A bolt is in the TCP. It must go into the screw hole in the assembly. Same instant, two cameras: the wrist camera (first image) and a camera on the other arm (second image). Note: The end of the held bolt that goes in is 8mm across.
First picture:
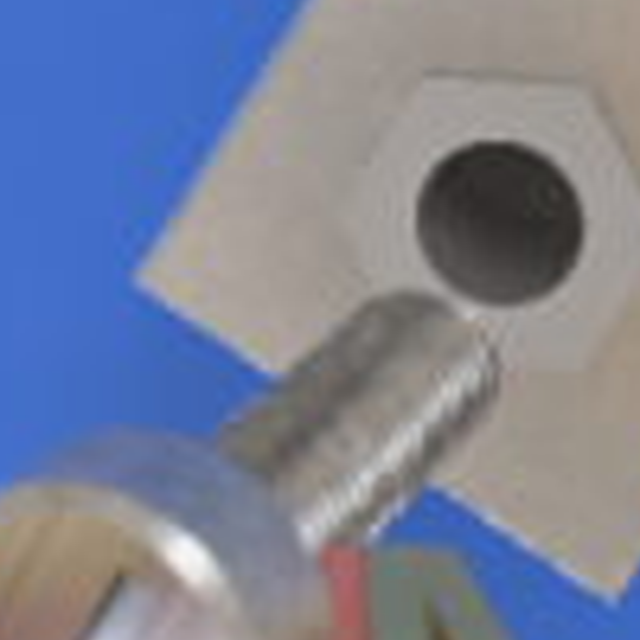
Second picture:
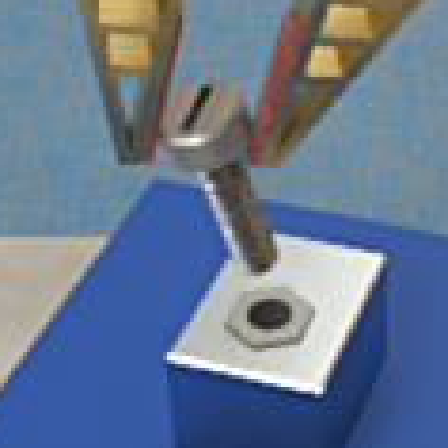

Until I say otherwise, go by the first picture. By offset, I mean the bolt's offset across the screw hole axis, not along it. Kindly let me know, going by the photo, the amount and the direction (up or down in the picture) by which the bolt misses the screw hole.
Down, 3.2 mm

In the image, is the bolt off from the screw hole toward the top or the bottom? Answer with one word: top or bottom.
bottom

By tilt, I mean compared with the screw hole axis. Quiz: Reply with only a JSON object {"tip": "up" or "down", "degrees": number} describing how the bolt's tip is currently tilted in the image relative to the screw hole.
{"tip": "up", "degrees": 5}

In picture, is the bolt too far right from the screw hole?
No

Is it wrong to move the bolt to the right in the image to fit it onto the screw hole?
No

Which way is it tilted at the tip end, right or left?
right

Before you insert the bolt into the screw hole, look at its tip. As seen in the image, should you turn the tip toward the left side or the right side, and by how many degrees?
The left side, 14 degrees

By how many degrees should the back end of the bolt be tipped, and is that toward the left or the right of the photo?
14°, toward the right.
